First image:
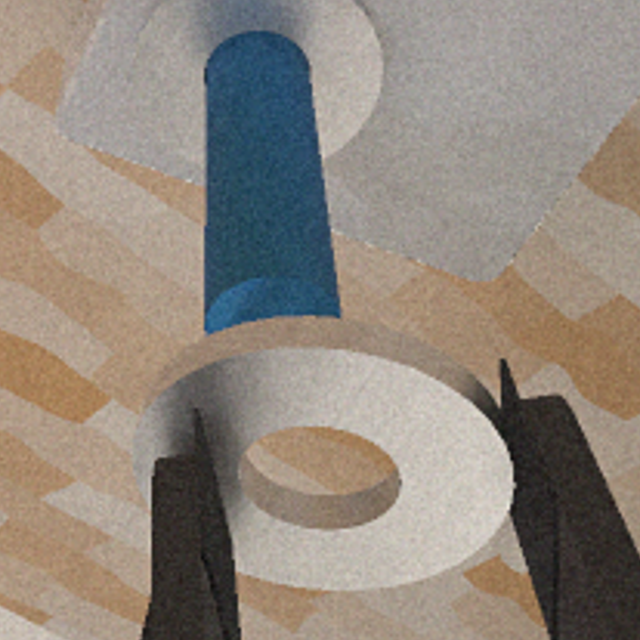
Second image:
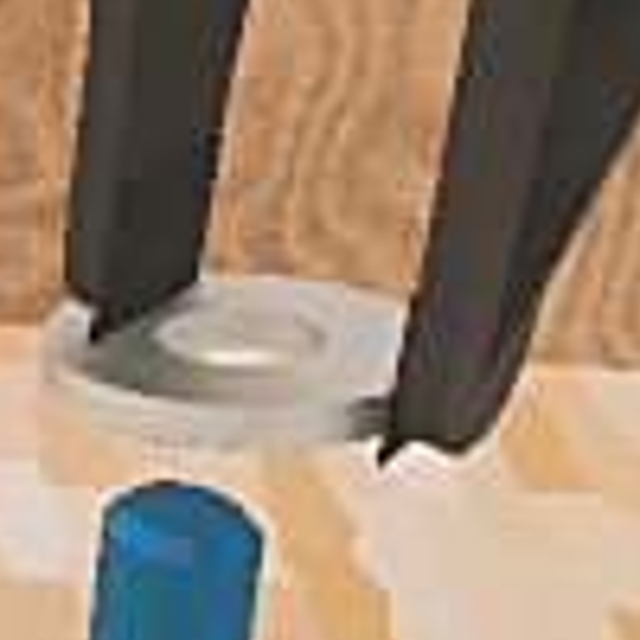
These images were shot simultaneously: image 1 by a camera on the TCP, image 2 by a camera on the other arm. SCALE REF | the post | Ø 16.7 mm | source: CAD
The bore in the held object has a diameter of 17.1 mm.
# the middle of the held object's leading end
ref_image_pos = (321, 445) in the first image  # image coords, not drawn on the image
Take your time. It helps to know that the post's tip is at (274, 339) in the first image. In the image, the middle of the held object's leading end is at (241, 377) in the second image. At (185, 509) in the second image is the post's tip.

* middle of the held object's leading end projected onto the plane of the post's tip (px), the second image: (222, 524)
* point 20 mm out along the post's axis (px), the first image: (283, 477)
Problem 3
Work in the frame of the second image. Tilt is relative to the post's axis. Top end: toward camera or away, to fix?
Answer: toward
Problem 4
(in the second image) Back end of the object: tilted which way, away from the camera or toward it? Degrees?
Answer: Away from the camera, 3°
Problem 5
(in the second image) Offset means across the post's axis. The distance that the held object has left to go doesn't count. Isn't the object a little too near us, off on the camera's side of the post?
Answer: Yes
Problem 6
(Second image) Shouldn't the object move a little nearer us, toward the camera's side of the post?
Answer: No
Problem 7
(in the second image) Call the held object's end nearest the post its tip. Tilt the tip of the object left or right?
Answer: Left
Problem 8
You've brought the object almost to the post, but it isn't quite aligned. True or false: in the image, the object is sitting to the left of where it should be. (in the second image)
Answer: False
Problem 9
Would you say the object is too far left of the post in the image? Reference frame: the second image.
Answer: No
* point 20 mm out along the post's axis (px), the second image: (207, 330)
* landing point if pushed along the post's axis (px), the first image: (310, 335)
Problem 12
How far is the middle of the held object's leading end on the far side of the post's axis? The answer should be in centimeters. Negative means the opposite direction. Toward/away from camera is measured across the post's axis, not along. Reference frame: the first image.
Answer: -0.02
